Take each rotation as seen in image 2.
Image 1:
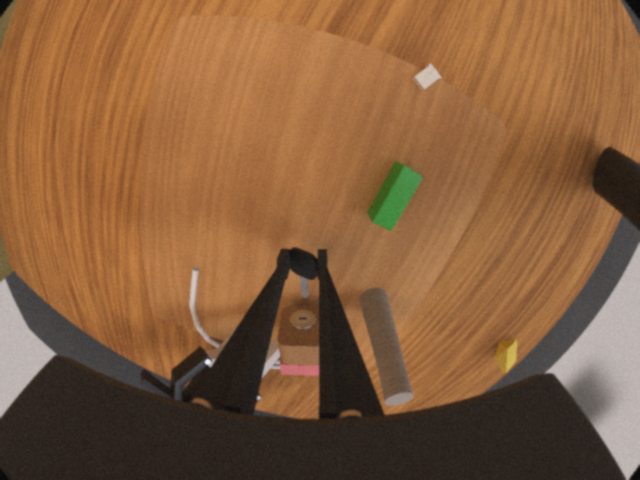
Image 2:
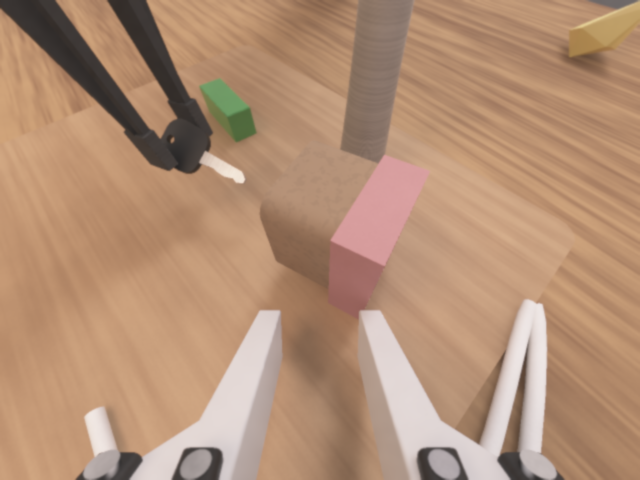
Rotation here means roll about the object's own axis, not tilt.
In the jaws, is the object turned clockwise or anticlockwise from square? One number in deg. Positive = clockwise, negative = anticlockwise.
-30
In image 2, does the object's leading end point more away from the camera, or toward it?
toward
